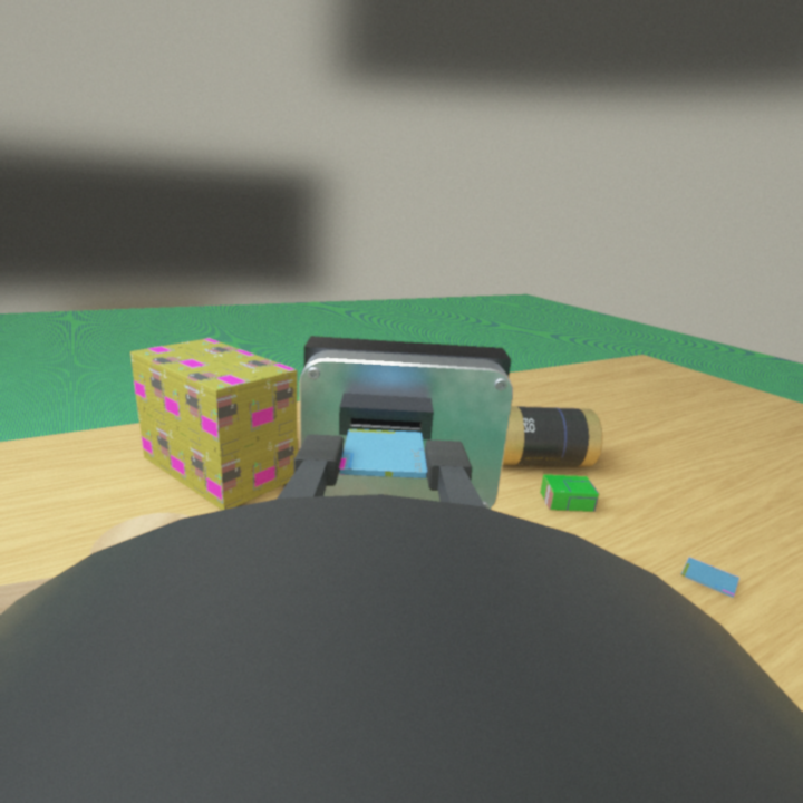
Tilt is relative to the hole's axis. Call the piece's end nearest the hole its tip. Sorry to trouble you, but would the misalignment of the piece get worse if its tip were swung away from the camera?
Yes
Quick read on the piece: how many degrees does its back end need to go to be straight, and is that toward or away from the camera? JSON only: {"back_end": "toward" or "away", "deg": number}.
{"back_end": "away", "deg": 5}
